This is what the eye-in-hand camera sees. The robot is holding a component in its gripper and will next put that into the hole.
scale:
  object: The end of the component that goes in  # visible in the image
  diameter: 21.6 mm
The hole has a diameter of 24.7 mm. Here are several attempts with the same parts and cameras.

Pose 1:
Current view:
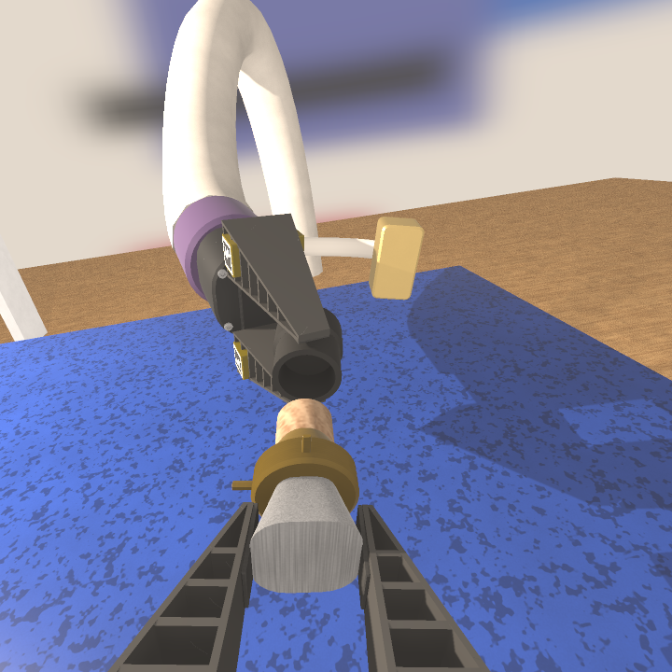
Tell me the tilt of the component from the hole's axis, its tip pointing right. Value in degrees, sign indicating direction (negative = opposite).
-2
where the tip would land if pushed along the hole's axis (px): [306, 386]

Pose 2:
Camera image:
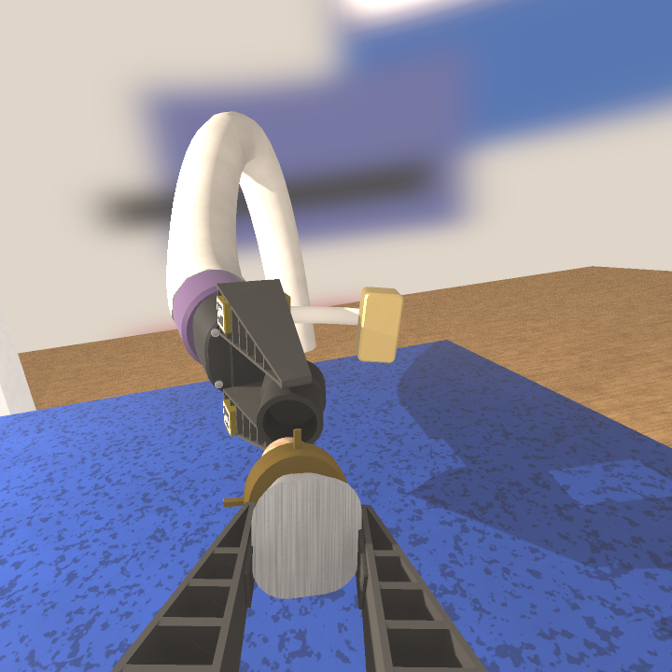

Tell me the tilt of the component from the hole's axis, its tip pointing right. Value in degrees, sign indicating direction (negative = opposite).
-8
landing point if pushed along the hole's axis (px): [289, 435]

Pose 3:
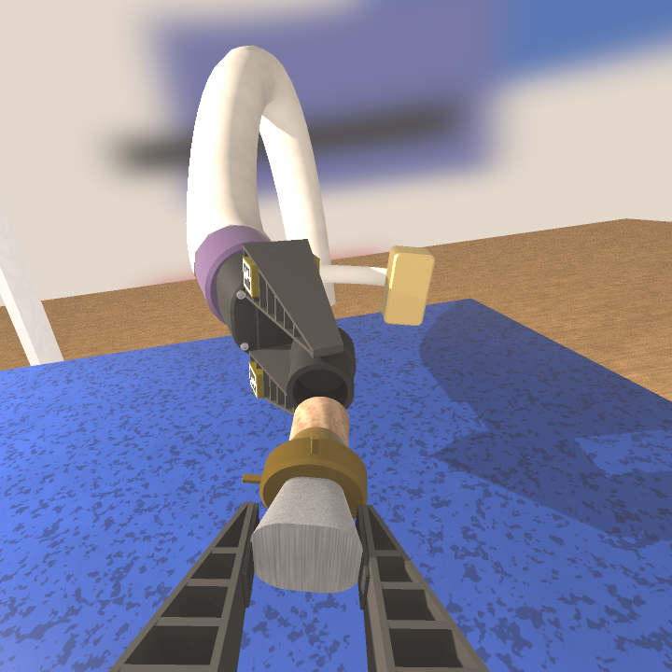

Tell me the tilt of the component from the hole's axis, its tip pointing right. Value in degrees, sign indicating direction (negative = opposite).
2
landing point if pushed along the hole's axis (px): [323, 387]

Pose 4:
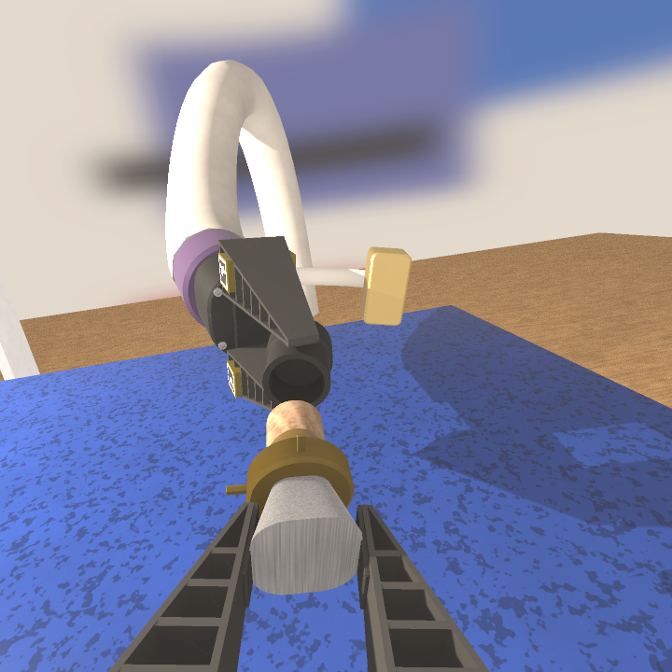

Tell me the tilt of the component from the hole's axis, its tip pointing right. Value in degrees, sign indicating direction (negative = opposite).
-7
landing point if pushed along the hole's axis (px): [296, 391]

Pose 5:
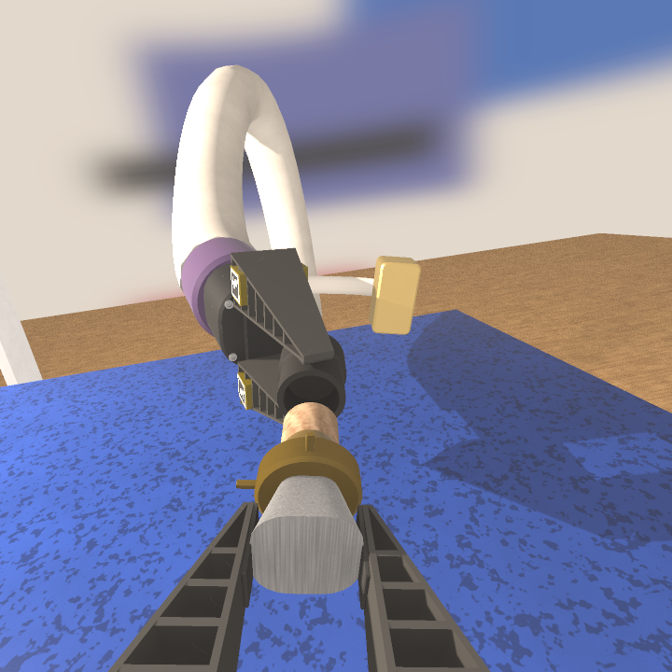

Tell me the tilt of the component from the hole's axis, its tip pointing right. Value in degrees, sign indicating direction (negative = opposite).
0
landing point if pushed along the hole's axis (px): [311, 399]

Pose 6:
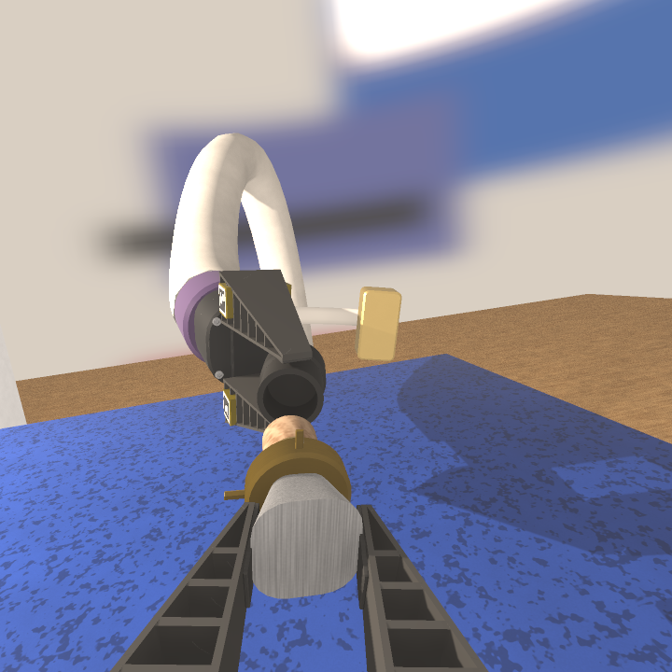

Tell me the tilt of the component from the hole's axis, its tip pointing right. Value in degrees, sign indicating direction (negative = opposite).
-9
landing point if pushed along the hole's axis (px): [292, 413]

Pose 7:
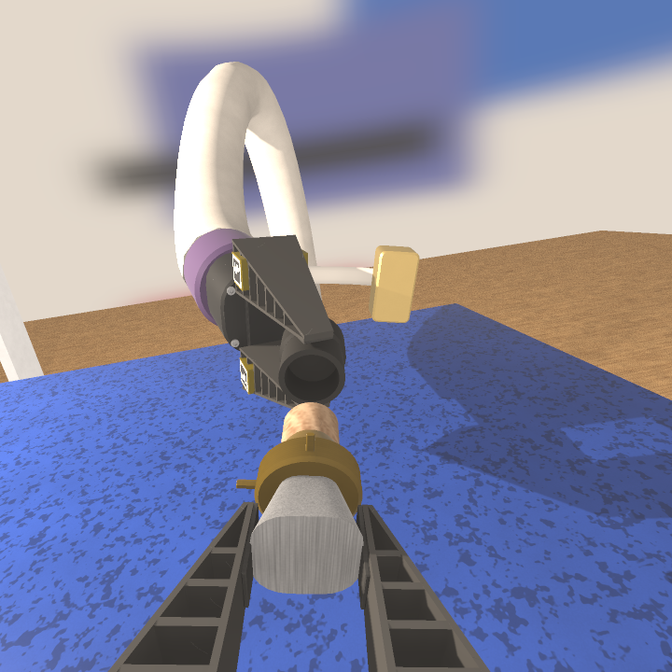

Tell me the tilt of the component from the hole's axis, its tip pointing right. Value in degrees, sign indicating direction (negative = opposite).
0
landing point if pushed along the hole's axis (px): [312, 389]

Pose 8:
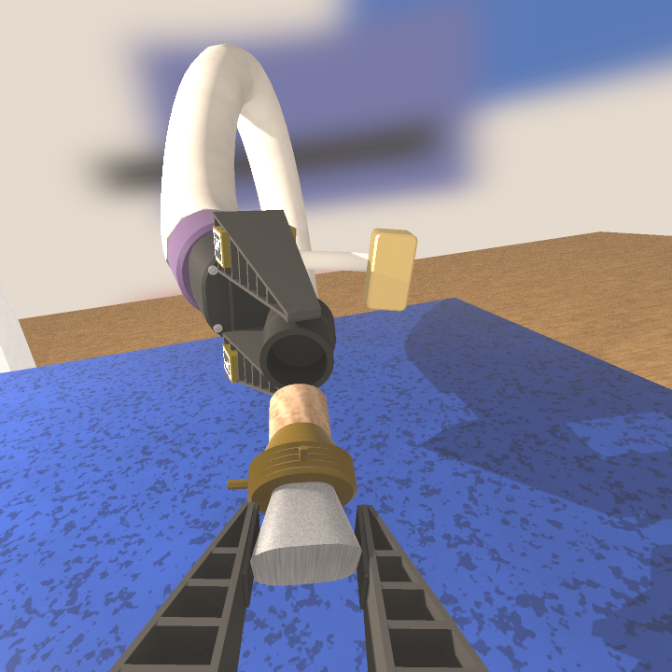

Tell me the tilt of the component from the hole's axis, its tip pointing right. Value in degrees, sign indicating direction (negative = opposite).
-6
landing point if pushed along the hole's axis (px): [300, 379]
